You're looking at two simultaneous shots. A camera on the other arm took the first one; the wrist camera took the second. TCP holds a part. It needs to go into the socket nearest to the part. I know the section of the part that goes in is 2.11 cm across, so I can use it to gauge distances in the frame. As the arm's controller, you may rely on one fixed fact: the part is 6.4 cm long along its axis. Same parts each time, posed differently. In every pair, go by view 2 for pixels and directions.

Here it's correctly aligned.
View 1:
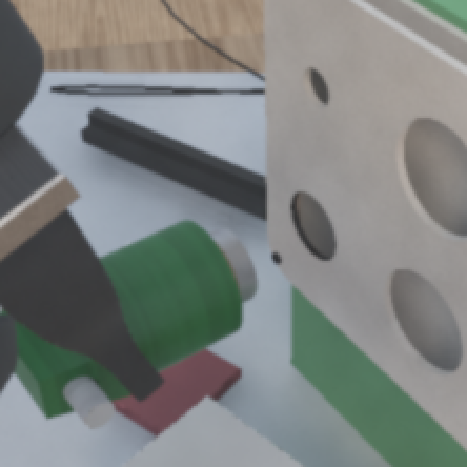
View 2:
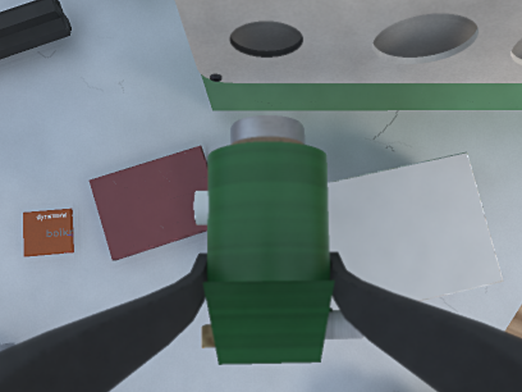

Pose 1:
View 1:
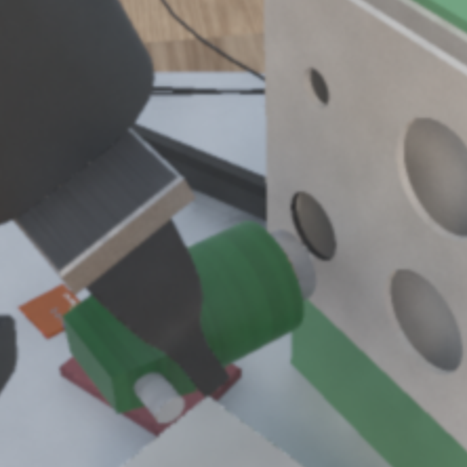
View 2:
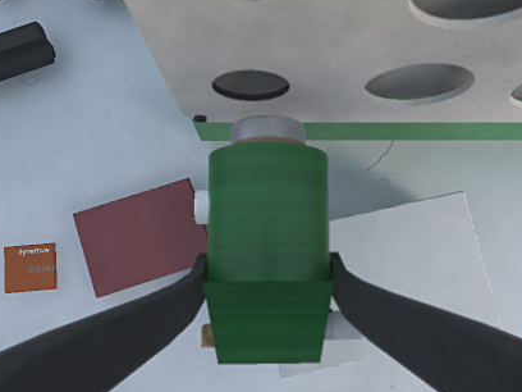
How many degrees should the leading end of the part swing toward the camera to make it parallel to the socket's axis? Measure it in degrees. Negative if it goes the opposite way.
0
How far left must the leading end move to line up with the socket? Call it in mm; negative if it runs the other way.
+4.8
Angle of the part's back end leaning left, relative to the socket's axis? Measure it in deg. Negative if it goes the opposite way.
0
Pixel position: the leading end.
[268, 127]
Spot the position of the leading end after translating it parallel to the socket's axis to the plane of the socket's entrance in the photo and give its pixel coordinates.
[268, 94]
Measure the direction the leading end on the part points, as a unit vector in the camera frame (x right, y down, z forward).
[-0.01, -0.99, 0.13]

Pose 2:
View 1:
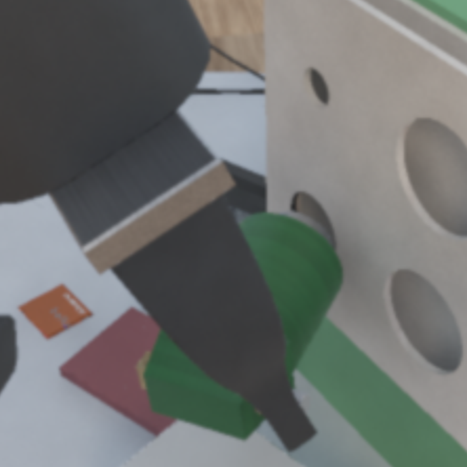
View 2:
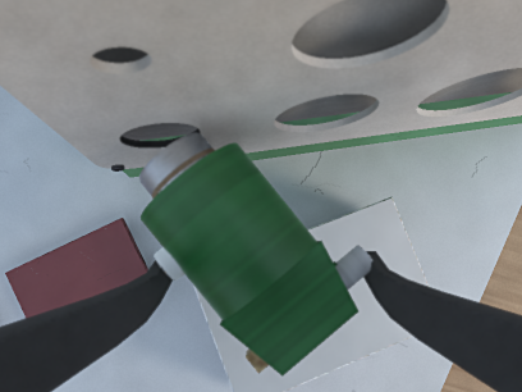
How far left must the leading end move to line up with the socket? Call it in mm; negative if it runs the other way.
+1.6
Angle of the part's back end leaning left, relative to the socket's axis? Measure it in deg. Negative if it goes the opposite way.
-30
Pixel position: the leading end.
[169, 156]
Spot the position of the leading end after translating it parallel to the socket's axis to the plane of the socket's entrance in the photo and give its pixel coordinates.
[167, 136]
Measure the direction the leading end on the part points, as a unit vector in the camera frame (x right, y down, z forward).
[-0.63, -0.78, 0.00]

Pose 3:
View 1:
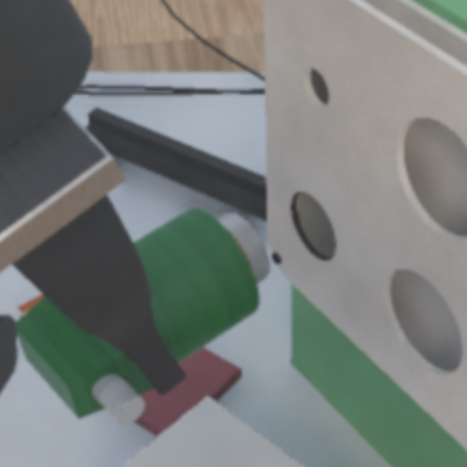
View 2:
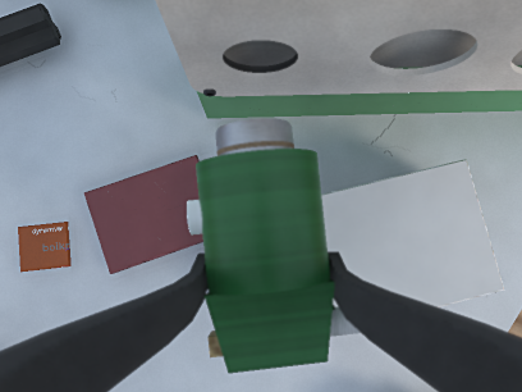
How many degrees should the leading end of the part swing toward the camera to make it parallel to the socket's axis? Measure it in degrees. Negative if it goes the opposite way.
-5
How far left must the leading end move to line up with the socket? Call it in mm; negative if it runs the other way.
-2.6
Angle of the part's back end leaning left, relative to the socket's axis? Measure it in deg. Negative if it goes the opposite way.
-4
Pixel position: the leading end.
[253, 127]
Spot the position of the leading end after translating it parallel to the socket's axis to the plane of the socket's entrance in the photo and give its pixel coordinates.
[251, 54]
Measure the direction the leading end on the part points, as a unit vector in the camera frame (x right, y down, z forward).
[-0.10, -0.99, 0.02]

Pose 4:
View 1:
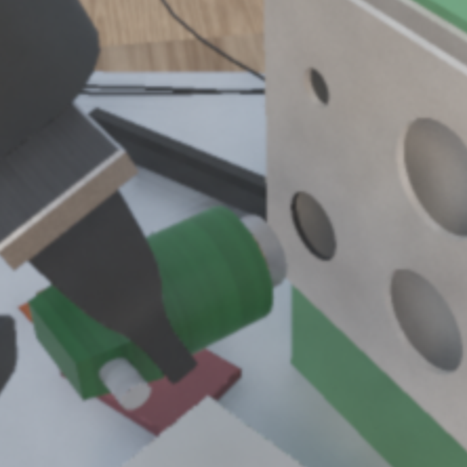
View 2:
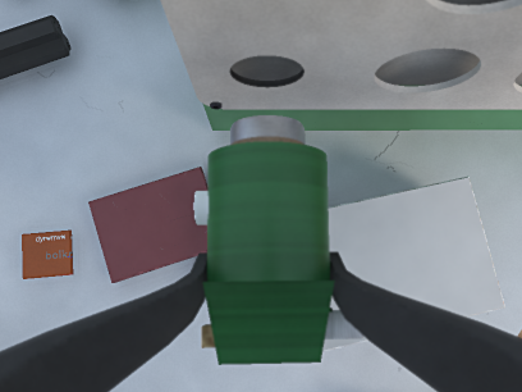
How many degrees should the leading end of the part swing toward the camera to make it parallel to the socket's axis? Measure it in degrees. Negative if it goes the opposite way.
0
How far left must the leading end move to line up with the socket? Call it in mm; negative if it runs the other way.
-0.1
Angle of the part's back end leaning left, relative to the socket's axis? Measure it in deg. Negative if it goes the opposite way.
0
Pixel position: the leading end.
[267, 127]
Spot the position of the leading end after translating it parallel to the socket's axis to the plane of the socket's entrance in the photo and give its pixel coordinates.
[266, 72]
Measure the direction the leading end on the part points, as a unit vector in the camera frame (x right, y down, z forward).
[-0.02, -0.99, 0.13]

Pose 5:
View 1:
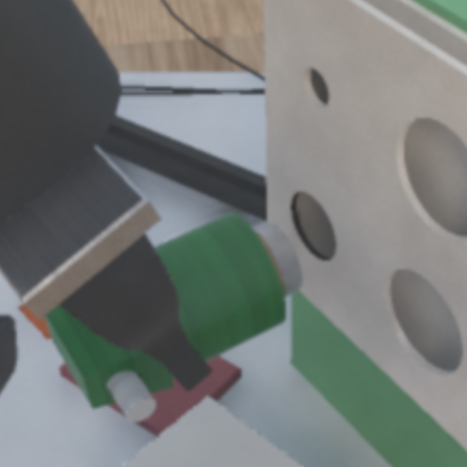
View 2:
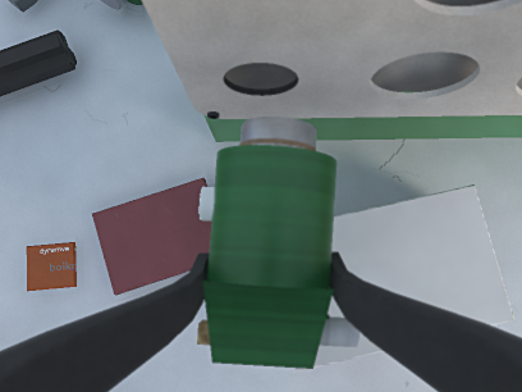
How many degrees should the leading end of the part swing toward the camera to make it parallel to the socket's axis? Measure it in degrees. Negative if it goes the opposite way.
-5
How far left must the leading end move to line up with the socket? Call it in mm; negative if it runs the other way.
+5.0
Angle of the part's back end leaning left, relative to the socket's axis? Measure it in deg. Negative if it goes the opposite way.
+5
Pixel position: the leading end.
[279, 127]
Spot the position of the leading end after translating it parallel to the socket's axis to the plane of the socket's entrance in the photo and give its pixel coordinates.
[278, 79]
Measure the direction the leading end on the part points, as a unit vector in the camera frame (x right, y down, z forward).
[0.07, -0.99, 0.08]
